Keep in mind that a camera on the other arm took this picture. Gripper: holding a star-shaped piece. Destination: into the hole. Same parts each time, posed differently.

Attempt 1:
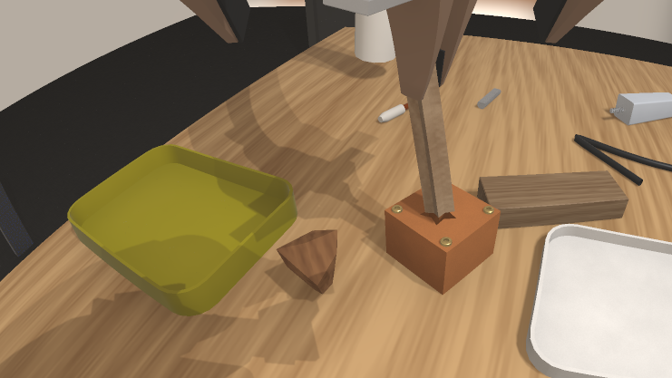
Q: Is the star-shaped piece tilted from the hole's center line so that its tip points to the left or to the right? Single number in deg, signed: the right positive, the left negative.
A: 10

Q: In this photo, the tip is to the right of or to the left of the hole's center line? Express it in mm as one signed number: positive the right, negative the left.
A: 0.9

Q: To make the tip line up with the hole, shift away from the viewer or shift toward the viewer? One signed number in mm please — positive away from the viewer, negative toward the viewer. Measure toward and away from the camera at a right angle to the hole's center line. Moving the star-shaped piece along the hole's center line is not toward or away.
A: 2.7

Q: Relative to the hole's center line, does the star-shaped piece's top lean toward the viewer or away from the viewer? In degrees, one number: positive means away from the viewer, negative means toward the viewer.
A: 9

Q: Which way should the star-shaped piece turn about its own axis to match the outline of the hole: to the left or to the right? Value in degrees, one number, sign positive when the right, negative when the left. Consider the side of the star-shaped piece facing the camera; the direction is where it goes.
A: 0
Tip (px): (440, 209)
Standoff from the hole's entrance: 4.9 mm

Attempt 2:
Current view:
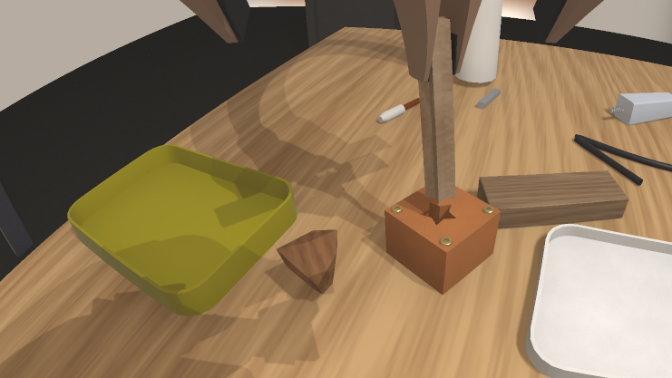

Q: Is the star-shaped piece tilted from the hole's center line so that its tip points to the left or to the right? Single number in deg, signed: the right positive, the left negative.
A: 4

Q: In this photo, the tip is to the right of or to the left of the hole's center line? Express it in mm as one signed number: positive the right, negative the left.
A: 0.8

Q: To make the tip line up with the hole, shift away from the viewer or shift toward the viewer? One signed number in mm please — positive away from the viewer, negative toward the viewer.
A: -0.8

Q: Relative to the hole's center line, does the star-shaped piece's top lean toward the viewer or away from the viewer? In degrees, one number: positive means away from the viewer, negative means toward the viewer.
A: 3

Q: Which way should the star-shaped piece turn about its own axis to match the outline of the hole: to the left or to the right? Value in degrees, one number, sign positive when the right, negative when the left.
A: 2
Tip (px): (441, 194)
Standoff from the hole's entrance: 13.4 mm

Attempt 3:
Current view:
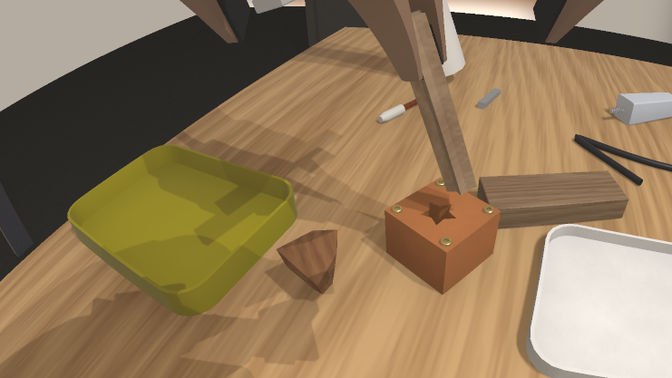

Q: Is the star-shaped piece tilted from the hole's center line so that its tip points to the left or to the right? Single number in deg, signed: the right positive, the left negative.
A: 17

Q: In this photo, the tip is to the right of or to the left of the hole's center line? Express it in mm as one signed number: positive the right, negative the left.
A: 12.7

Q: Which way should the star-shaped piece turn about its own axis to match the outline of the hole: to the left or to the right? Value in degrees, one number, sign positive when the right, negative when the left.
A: -2
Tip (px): (462, 186)
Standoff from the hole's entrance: 20.9 mm

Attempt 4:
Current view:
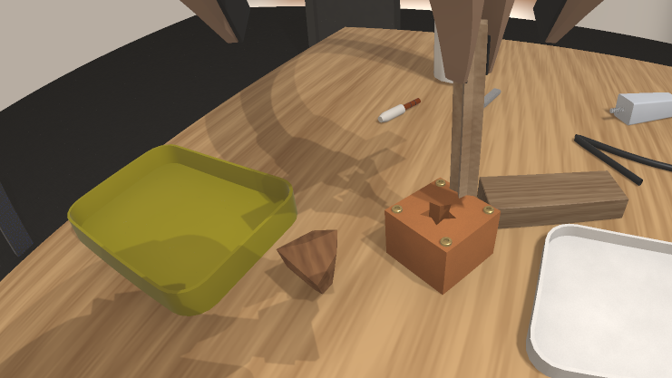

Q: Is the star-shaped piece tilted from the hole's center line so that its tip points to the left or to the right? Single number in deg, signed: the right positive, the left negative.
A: 1

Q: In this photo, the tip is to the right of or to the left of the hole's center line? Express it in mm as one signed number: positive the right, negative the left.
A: 14.8

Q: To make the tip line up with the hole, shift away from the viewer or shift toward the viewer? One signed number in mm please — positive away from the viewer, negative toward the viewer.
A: -9.1

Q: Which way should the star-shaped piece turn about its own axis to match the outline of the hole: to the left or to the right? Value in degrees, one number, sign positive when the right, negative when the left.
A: 19
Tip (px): (464, 190)
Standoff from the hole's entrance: 12.0 mm

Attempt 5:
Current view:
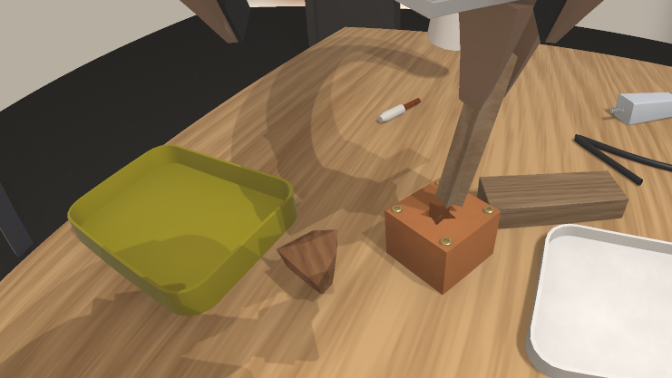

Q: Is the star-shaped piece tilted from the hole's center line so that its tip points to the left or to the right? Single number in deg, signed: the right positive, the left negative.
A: -11

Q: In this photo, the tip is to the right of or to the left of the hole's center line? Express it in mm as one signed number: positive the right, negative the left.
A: 6.2

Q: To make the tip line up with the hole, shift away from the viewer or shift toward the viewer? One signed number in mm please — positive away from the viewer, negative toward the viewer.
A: -5.0

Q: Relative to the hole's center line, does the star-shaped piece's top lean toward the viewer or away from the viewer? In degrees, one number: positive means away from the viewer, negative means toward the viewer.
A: -9

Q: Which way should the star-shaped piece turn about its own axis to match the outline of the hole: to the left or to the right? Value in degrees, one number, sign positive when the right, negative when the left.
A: 9
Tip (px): (449, 198)
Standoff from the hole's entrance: 7.7 mm

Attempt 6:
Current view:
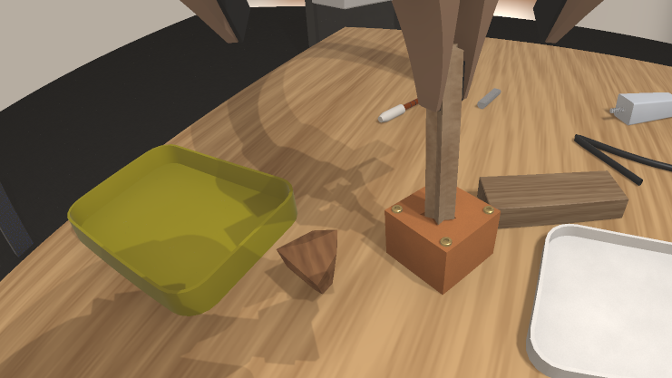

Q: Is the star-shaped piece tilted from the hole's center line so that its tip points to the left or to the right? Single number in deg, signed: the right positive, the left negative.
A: 1

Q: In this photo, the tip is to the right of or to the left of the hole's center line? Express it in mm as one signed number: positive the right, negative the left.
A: 0.9

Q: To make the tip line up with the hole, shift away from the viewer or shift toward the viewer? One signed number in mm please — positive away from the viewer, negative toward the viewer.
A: 3.4

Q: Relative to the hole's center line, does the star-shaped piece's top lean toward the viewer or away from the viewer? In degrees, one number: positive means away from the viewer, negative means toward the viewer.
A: 0

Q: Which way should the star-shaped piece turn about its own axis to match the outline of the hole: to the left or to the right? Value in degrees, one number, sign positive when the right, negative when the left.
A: 0
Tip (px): (440, 214)
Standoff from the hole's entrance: 1.3 mm

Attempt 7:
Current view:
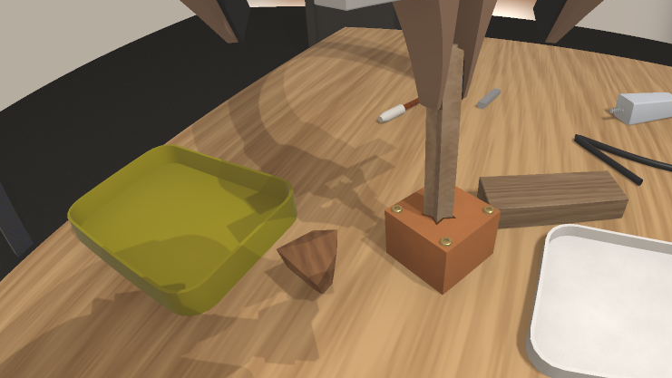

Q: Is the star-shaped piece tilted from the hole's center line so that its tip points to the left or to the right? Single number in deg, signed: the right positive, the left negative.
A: 0

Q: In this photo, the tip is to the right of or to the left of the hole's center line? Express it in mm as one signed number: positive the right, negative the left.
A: 0.0

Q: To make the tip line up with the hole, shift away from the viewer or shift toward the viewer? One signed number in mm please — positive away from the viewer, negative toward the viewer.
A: 0.0

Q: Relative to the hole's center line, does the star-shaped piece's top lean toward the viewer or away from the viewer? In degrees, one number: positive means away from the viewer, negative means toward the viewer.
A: 0

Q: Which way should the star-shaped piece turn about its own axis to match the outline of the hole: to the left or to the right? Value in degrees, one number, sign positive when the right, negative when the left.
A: 0
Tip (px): (438, 212)
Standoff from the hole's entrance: 0.1 mm

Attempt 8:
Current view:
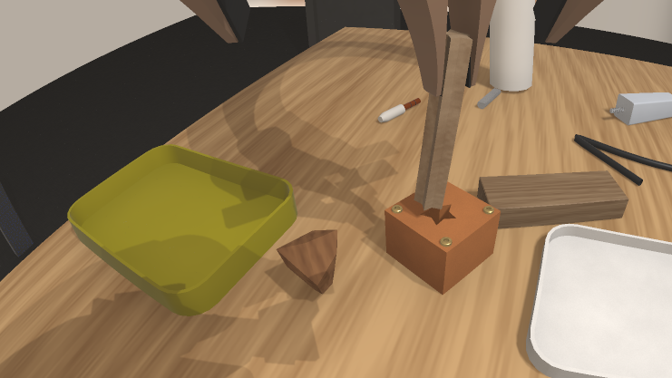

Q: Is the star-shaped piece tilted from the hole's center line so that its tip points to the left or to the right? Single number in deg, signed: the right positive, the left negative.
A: -6

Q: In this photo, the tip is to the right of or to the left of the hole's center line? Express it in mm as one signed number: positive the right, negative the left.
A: -6.0

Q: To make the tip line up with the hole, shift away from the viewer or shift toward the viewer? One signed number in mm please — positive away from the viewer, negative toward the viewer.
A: -0.7

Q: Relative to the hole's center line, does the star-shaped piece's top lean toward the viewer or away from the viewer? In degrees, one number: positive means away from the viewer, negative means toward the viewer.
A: 0

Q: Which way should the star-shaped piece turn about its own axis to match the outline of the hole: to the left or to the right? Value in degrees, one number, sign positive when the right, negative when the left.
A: 13
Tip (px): (429, 202)
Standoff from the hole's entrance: 7.4 mm
